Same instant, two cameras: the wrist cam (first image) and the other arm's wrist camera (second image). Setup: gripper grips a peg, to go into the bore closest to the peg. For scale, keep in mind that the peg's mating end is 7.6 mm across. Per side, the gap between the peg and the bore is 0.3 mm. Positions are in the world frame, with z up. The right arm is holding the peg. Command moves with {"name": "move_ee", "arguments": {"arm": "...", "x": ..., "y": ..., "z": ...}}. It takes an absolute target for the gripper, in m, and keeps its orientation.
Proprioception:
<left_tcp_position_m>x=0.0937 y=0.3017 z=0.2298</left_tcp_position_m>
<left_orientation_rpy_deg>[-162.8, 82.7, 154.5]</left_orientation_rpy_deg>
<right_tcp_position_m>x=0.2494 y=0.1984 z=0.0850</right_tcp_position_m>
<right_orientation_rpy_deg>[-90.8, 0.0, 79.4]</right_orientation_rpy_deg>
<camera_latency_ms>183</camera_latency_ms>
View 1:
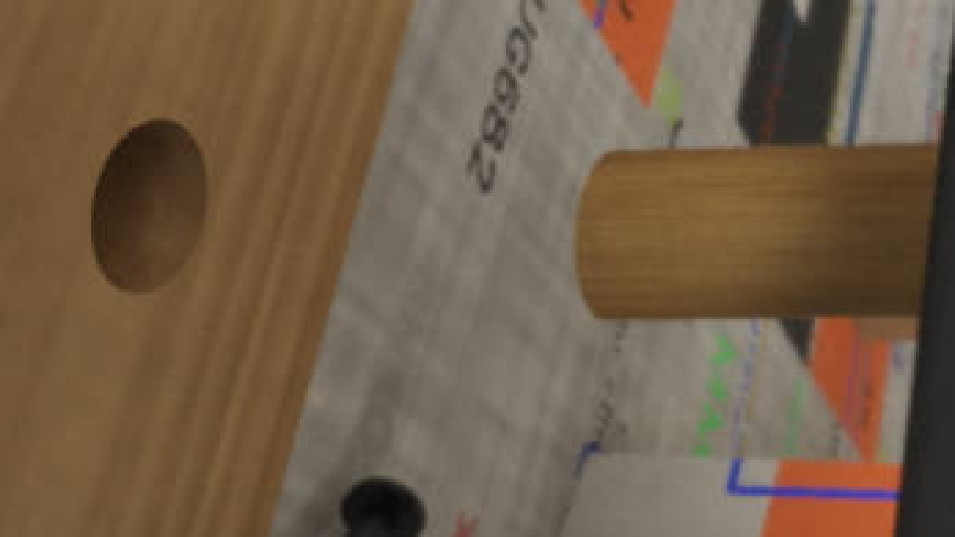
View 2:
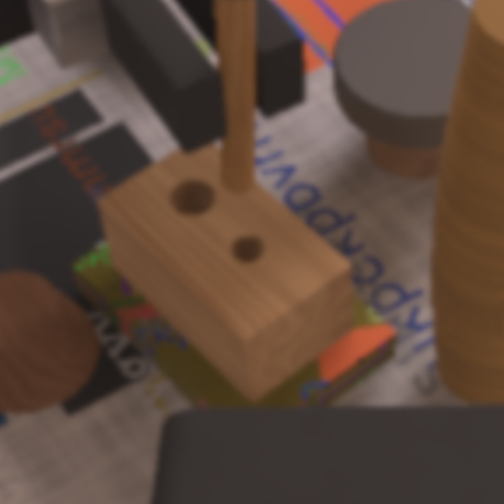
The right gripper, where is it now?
x=0.2494 y=0.1984 z=0.0850
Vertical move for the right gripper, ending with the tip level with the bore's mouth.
{"name": "move_ee", "arguments": {"arm": "right", "x": 0.2494, "y": 0.1984, "z": 0.0624}}
